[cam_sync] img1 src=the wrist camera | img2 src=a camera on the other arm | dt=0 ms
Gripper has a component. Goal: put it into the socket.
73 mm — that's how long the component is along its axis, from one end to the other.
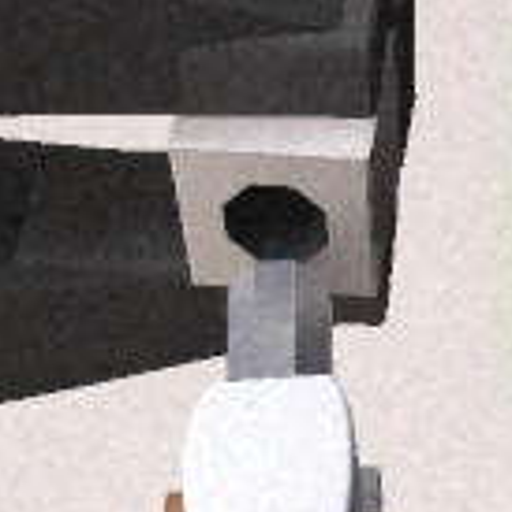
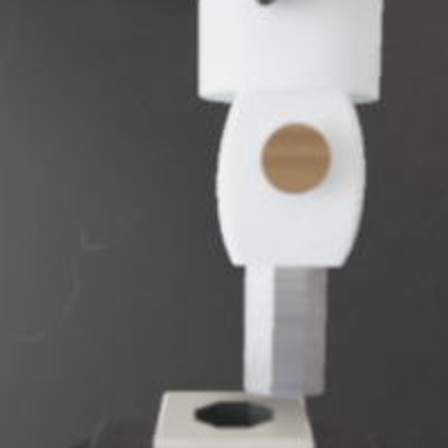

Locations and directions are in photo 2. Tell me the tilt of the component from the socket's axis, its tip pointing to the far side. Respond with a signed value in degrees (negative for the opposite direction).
-10
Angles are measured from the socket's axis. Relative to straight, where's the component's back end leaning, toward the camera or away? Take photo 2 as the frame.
It's leaning away from the camera.
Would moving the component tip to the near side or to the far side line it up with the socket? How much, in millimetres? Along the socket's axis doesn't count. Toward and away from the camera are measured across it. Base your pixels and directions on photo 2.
0.6 mm to the near side
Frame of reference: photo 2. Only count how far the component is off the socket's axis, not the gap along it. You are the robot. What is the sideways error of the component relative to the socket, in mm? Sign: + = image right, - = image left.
+5.7 mm
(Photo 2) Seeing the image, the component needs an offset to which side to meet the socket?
The left
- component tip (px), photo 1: (281,293)
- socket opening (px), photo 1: (275,225)
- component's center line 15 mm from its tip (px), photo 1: (280,426)
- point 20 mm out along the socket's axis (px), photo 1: (232,402)
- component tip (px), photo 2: (283,391)
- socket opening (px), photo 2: (233,414)
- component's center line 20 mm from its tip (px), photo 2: (286,215)
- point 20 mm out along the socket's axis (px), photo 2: (233,242)
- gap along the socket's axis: 2.6 mm
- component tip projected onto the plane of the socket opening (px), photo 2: (282,412)
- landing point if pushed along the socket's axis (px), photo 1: (286,271)
